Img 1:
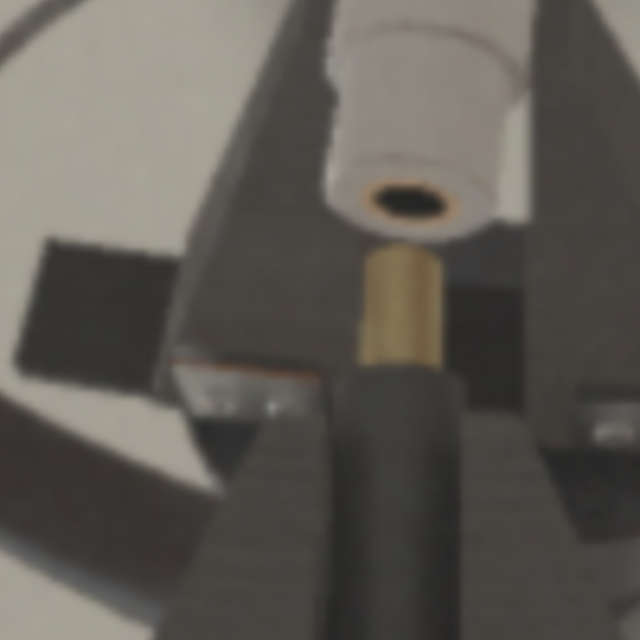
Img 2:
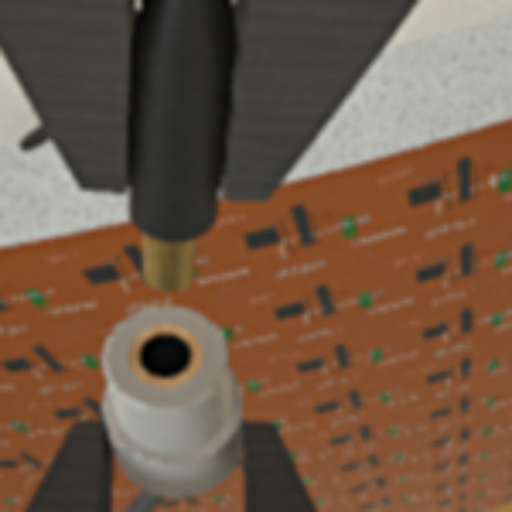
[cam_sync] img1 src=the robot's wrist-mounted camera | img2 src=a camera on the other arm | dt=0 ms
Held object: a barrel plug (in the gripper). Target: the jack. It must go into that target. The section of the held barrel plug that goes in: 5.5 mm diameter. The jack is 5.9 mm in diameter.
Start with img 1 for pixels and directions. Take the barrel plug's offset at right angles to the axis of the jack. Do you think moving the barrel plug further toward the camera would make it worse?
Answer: Yes
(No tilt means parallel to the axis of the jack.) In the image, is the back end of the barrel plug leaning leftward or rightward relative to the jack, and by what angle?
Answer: Rightward, 5°
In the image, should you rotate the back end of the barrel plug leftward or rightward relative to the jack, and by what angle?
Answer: Leftward, 5°
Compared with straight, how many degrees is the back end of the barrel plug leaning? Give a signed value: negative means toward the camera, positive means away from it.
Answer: -4°
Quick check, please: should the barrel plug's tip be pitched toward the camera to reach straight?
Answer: Yes
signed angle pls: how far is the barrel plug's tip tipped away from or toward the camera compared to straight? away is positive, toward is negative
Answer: +4°
